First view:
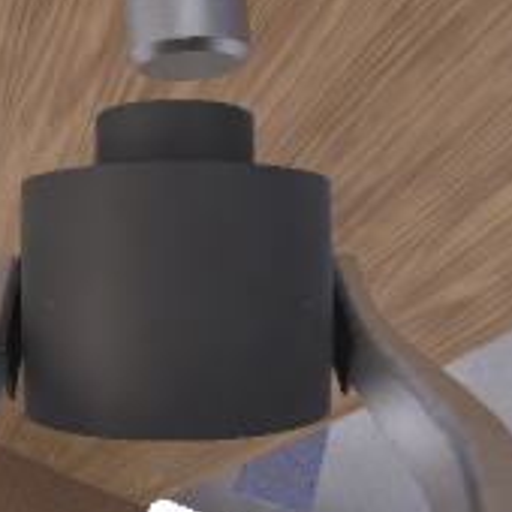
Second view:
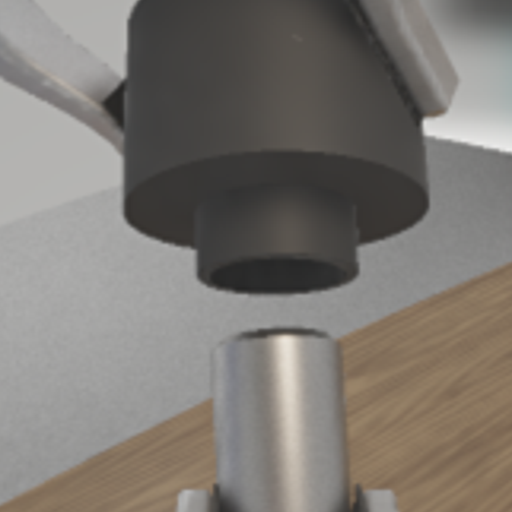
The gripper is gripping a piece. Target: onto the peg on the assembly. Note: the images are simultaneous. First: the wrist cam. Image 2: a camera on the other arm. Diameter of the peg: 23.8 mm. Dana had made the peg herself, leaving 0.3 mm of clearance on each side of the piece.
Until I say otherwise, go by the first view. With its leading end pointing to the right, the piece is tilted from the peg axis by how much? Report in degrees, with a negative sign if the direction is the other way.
3
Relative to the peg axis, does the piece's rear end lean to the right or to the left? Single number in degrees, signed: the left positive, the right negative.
3
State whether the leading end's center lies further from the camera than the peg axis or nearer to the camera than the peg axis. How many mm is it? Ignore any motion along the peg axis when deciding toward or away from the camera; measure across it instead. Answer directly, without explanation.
3.4 mm nearer
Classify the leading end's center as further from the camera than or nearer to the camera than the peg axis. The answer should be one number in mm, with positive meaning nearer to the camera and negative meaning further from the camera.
3.4
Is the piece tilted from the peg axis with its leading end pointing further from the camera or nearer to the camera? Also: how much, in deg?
0°
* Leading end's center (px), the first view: [174, 117]
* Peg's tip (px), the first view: [190, 67]
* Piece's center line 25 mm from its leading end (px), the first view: [176, 256]
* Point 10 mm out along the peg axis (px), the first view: [193, 118]
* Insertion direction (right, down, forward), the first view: [-0.05, -1.00, -0.02]
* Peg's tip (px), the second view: [275, 339]
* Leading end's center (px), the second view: [277, 277]
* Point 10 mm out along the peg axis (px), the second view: [272, 287]
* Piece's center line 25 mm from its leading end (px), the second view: [273, 150]
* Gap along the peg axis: 10.5 mm
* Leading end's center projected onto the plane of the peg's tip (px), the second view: [281, 333]
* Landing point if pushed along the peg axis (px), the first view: [171, 62]
